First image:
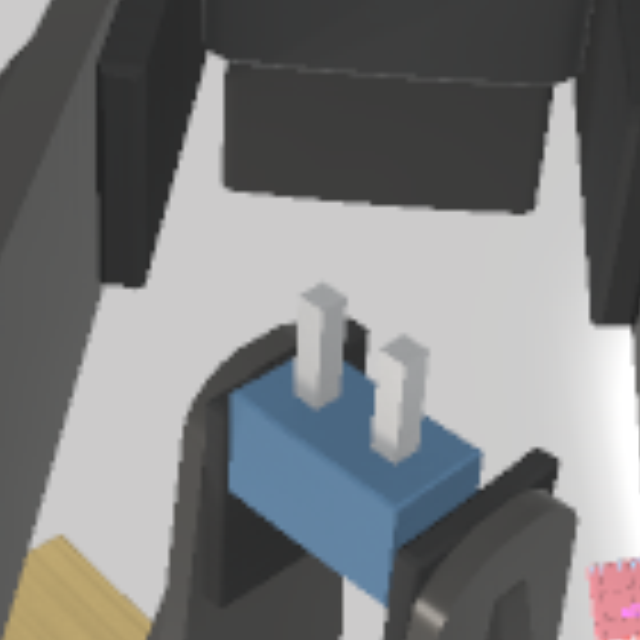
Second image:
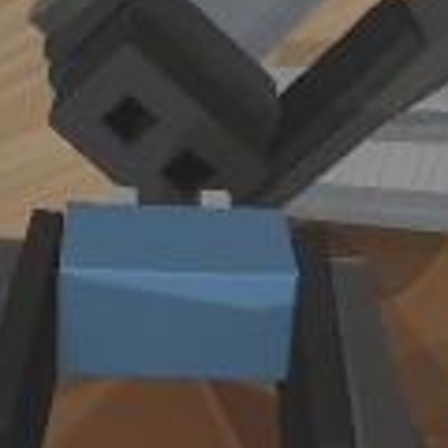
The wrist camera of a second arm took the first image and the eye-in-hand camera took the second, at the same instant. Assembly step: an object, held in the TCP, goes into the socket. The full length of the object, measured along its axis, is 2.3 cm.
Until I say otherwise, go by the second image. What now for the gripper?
Tilt the object's rear end 3° left and 3° to the far side, pivoting on its tip. Twist it 41° clockwise, as seen from its rear end. Move the object 1 mm left and 2 mm to the far side. Then push it straight in.
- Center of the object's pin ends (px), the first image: (362, 322)
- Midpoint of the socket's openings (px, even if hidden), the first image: (382, 151)
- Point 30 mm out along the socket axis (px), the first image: (355, 430)
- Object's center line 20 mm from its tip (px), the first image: (349, 502)
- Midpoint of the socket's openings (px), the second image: (159, 149)
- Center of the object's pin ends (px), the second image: (167, 201)
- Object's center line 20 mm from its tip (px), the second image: (174, 311)
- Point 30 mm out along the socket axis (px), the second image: (141, 306)
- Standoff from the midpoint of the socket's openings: 15 mm
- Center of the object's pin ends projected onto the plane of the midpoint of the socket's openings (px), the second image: (173, 133)
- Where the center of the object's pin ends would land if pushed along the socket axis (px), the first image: (377, 172)
